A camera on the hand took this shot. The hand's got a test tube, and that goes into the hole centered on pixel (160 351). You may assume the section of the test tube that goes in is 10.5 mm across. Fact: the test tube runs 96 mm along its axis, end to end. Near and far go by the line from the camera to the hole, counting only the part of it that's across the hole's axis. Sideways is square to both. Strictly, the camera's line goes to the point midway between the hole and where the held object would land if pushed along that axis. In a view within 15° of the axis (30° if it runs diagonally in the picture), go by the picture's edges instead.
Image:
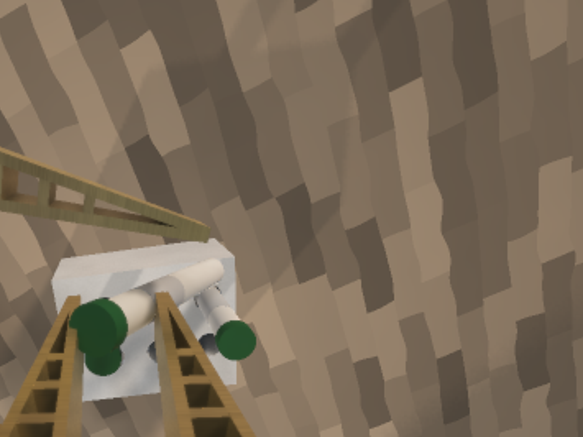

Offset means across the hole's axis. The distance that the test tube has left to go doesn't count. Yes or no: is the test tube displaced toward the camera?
Yes
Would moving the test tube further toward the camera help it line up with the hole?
No
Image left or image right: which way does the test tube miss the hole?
Image right
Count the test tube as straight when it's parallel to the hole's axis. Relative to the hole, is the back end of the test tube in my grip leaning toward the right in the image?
No
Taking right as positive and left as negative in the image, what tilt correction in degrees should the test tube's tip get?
-22°
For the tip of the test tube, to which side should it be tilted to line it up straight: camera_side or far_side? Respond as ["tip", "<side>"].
["tip", "camera_side"]
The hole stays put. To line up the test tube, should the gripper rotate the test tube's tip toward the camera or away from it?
Rotate the tip 17° toward the camera.
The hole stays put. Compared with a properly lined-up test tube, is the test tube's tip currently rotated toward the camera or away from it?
The tip is rotated 17° away from the camera.
